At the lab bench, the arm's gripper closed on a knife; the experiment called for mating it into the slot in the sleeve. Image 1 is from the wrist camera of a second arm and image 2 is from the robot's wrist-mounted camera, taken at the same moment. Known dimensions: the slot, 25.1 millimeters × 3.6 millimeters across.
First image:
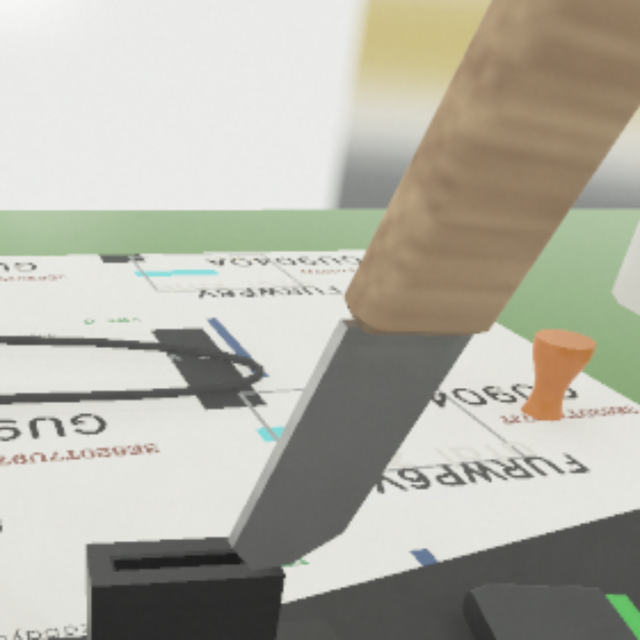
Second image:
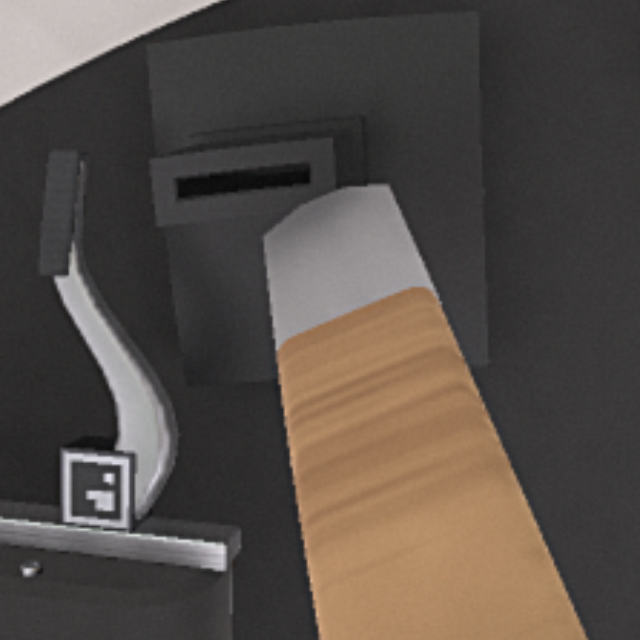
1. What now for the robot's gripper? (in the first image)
Tilt the knife's tail end 15° left and 11° farther from the camera, pivoting on its tip. Twist it 16° clockwise, as seen from its tail end. Shift the knife 15.5 mm left. Then slide it straight in.
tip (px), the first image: (270, 565)
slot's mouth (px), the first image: (184, 559)
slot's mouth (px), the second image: (242, 181)
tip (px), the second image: (322, 198)
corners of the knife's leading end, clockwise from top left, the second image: (300, 205), (343, 187), (345, 192), (302, 210)
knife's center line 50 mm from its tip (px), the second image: (357, 326)
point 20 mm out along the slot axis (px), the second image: (216, 195)
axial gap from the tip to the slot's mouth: 1.0 mm
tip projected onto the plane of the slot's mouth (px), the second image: (323, 198)
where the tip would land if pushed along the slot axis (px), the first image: (269, 569)

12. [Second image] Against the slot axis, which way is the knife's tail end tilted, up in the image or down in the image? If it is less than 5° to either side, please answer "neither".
down

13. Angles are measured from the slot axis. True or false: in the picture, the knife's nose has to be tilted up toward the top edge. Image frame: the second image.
False
